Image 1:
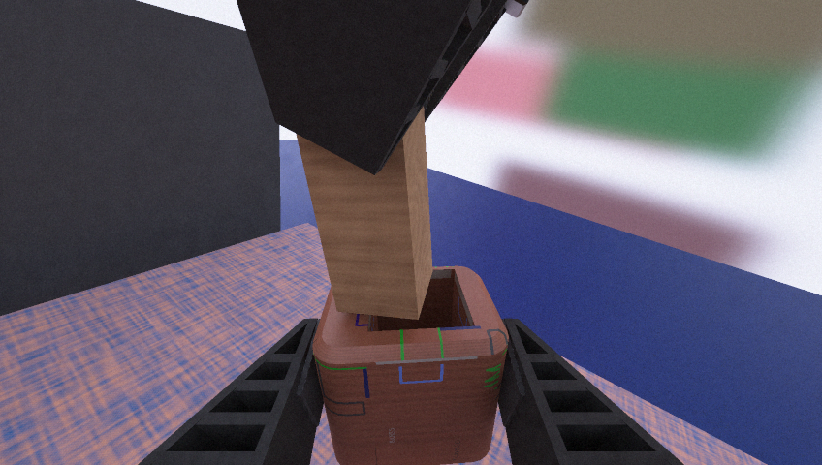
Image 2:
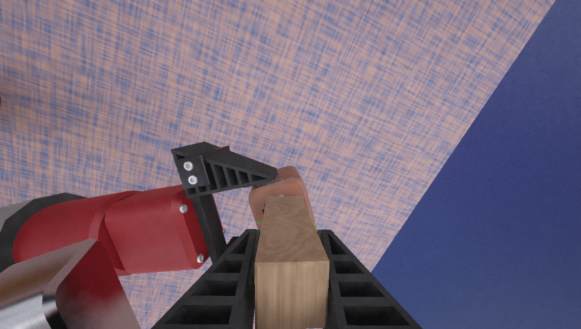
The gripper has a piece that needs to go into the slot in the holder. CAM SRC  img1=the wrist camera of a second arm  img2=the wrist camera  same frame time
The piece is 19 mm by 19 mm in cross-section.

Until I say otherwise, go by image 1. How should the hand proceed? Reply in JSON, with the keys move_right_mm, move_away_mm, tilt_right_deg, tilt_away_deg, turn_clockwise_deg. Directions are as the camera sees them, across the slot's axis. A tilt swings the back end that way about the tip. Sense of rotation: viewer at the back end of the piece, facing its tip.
{"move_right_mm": 7.1, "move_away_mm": 0.2, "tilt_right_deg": 4, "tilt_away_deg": 0, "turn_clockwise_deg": -16}
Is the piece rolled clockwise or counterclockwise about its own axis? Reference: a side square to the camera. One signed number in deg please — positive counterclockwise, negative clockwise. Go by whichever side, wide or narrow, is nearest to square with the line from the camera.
-21
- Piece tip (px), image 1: (389, 292)
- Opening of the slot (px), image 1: (417, 295)
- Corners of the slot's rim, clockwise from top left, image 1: (373, 272), (454, 269), (475, 326), (367, 331)
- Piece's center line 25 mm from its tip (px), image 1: (376, 196)
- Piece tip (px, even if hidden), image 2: (284, 212)
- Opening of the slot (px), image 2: (287, 222)
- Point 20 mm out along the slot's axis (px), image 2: (290, 241)
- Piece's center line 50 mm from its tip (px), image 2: (289, 267)
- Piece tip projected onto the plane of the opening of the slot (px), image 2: (284, 211)
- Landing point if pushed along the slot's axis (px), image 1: (389, 297)
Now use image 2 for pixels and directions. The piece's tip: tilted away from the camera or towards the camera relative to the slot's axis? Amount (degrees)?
Away, 4°
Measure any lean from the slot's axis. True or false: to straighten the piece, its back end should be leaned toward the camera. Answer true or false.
false
